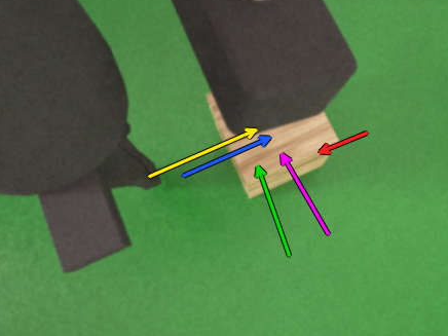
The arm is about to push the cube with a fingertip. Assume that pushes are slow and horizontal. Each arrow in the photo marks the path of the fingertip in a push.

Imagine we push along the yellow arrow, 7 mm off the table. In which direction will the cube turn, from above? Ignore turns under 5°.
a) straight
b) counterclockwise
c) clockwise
c
